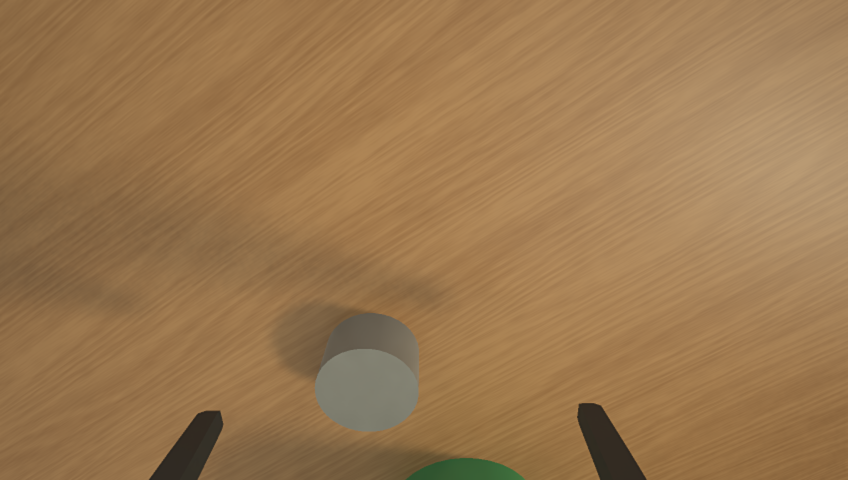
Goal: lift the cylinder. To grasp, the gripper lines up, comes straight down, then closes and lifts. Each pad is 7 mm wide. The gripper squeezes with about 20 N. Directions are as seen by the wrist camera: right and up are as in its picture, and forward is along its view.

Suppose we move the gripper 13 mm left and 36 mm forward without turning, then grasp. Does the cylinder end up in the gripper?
Yes.

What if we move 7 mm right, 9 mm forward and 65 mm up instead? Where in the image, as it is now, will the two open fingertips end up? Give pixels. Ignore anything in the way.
[254, 205] and [590, 197]

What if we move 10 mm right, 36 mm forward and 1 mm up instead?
[288, 379] and [574, 374]

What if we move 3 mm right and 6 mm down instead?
[233, 437] and [589, 431]

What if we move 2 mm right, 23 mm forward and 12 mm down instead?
[255, 428] and [562, 422]

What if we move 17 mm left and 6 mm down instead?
[166, 437] and [521, 430]
